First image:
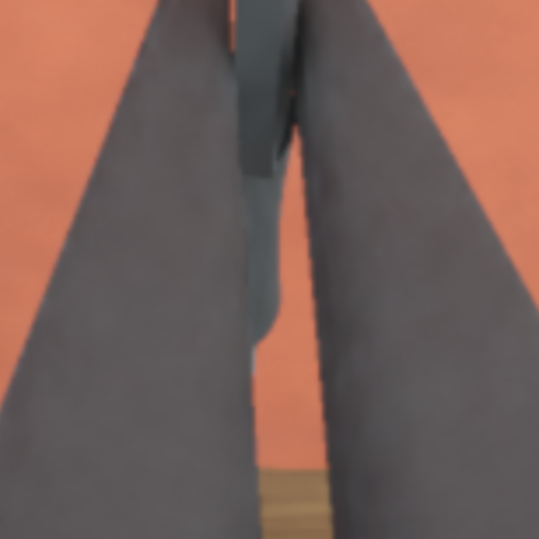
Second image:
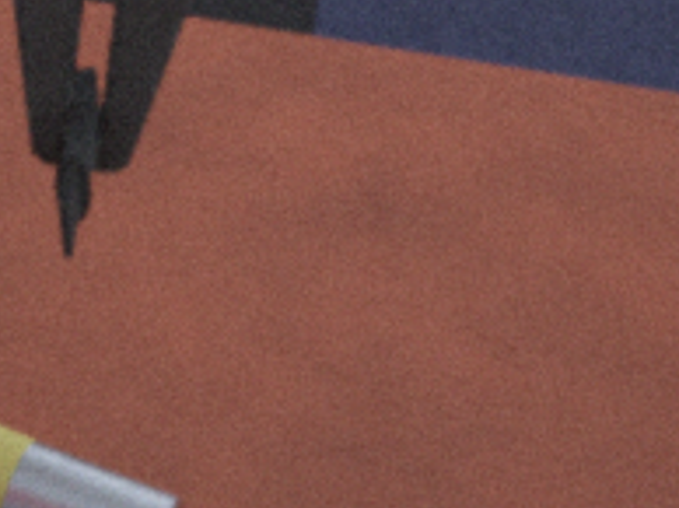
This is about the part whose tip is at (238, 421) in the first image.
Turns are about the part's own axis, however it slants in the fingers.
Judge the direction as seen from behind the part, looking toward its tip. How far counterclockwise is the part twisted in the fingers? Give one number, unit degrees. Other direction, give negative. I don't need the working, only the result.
-12

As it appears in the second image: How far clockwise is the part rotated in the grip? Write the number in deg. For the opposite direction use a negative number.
-12
